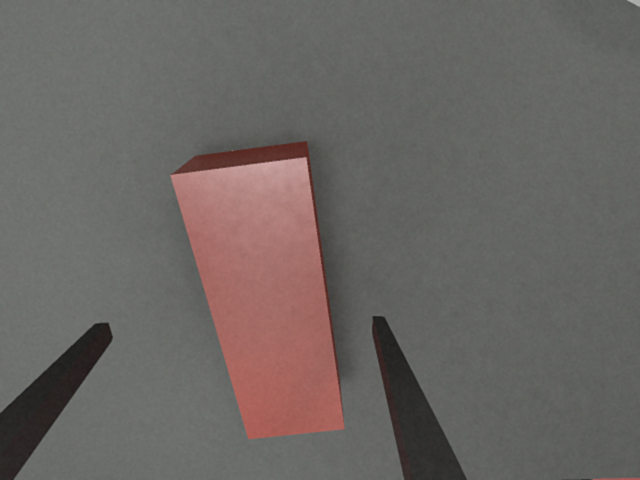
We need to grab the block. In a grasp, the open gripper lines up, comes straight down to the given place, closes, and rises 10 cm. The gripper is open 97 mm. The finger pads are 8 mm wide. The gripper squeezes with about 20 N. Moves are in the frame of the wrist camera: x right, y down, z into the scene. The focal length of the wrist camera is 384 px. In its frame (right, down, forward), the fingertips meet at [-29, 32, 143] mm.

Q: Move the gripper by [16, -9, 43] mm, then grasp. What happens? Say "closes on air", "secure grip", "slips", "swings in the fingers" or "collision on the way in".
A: secure grip
